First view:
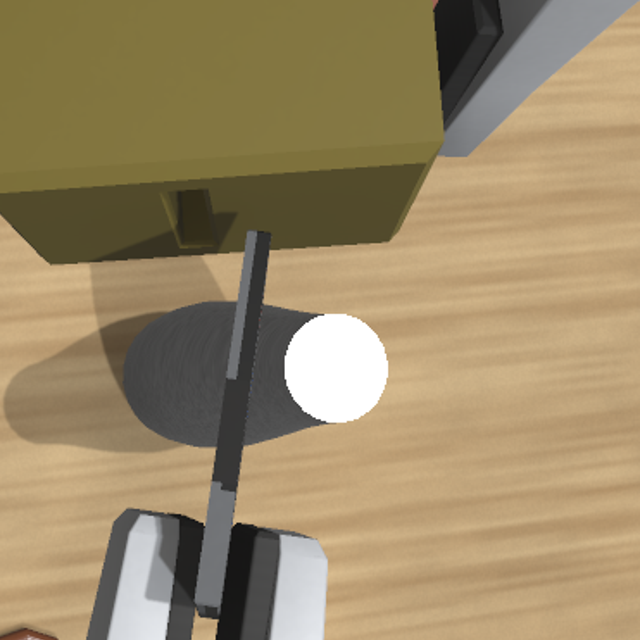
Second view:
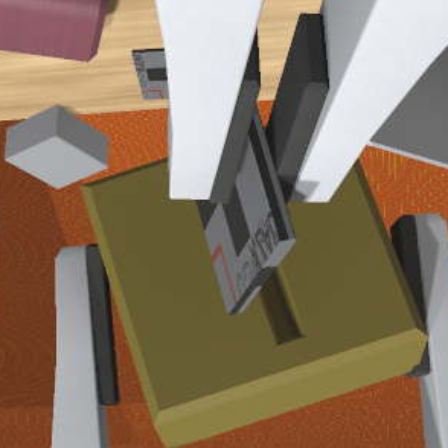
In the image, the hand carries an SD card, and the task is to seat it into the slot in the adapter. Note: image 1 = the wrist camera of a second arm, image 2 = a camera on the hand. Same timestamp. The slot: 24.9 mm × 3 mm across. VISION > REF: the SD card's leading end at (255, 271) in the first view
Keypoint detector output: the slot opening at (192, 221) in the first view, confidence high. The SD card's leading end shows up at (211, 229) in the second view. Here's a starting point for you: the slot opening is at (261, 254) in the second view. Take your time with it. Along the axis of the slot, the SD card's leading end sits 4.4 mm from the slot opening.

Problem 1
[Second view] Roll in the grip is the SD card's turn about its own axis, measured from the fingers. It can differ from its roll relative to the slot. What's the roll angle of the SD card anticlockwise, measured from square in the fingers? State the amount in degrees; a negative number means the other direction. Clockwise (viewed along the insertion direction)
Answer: 14
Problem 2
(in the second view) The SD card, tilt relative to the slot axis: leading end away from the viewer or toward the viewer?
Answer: Away
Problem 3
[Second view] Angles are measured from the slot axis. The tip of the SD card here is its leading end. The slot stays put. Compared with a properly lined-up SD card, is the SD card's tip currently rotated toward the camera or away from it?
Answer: The tip is rotated 6° away from the camera.
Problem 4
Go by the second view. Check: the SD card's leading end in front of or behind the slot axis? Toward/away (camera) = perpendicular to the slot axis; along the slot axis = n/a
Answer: Behind
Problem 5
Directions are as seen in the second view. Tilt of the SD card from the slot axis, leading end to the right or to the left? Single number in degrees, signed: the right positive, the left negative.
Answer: -12
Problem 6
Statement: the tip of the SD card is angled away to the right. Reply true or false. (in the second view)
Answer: false
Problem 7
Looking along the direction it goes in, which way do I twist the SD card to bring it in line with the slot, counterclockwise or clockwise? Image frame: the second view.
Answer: Twist it 2° counterclockwise.
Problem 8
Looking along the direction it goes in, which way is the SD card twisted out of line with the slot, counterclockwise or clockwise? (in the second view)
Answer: It's twisted 2° clockwise out of line.
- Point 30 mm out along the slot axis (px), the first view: (211, 549)
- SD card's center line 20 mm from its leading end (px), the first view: (226, 479)
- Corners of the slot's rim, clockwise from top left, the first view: (166, 193), (202, 190), (213, 245), (184, 247)
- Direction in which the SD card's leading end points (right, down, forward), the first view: [0.15, -0.95, 0.26]
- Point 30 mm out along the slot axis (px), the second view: (252, 157)
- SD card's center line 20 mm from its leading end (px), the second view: (237, 176)
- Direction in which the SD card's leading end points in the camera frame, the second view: [-0.14, 0.21, 0.97]
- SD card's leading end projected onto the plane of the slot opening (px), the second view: (213, 241)
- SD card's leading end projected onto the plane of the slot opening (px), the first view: (252, 226)
